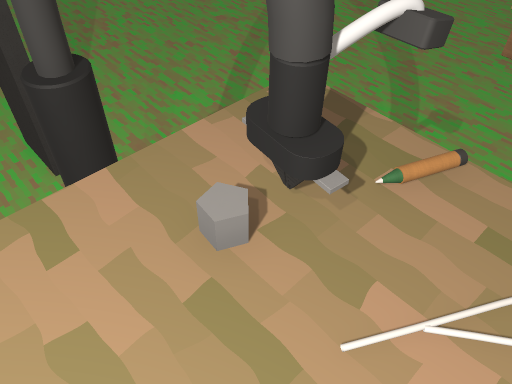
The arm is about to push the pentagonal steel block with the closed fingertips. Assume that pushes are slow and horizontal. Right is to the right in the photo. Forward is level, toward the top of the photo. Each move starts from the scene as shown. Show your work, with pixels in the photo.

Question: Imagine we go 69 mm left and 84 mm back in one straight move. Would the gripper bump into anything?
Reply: Path of the gripper's tip: (288, 185) to (212, 253)
Height above the table: 16 mm to 16 mm
After 45 mm, a finger hits the pentagonal steel block at (247, 189).
Answer: Yes.

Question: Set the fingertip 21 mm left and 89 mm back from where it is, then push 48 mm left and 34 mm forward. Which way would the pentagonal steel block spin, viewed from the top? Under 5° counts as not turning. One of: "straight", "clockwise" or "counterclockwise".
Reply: Center of mass: (225, 216)
Path: (268, 259) to (214, 228)
Looking along the push, its line passes 14 mm left of the center of mass.
Pushing on the left turns it clockwise.
Answer: clockwise

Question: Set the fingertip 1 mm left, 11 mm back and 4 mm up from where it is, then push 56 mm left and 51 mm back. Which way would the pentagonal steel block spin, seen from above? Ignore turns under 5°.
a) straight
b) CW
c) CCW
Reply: Center of mass: (225, 216)
Path: (288, 190) to (227, 230)
Looking along the push, its line passes 14 mm left of the center of mass.
Pushing on the left turns it clockwise.
Answer: b

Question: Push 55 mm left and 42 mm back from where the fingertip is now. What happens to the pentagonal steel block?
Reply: Center of mass: (225, 216)
Path: (288, 185) to (230, 217)
The line of the push goes through the center of mass.
That leaves almost no lever to turn it.
Answer: It slides along with almost no turn.

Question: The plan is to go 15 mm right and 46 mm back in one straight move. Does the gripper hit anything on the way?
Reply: Path of the gripper's tip: (288, 185) to (307, 221)
Height above the table: 16 mm to 16 mm
Nothing is in the way.
Answer: No

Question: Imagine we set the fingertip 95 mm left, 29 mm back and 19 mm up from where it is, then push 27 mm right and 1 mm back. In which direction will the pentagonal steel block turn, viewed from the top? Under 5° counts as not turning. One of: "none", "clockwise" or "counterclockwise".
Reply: Center of mass: (225, 216)
Path: (186, 192) to (216, 193)
Looking along the push, its line passes 15 mm left of the center of mass.
Pushing on the left turns it clockwise.
Answer: clockwise
